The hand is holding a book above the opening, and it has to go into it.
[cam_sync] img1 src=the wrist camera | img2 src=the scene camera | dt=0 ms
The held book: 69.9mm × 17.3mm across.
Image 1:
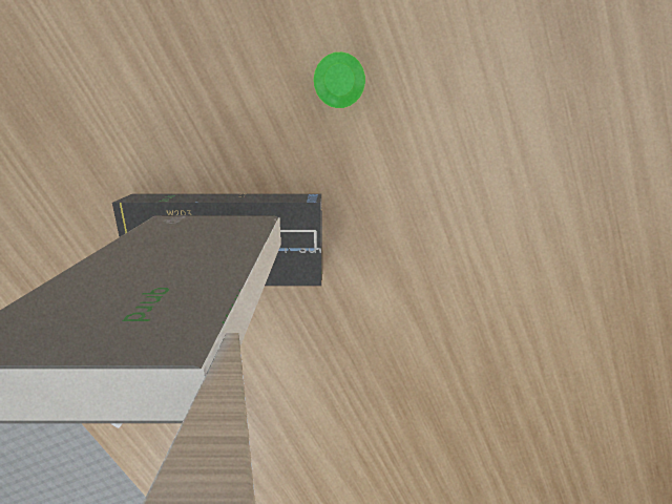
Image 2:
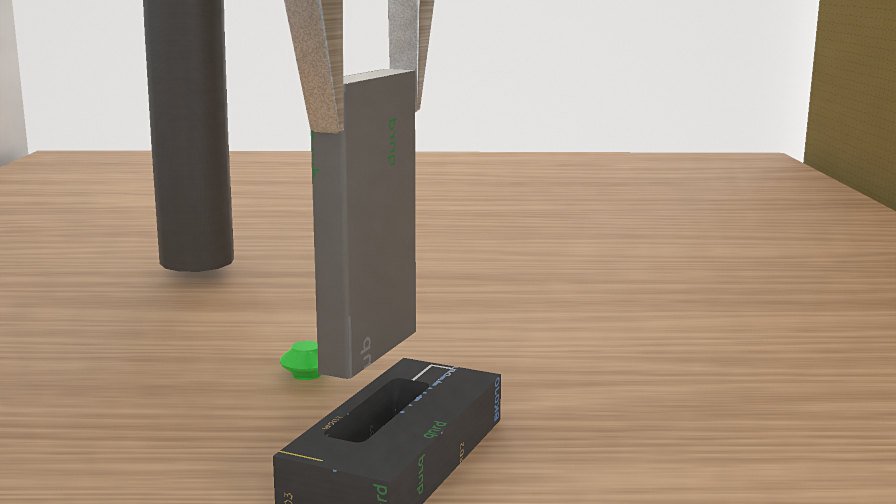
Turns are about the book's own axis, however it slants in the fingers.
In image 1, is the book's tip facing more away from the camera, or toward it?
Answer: Away
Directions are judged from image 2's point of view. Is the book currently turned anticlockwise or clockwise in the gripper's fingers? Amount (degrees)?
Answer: 0°
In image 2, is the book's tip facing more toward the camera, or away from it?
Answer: Away
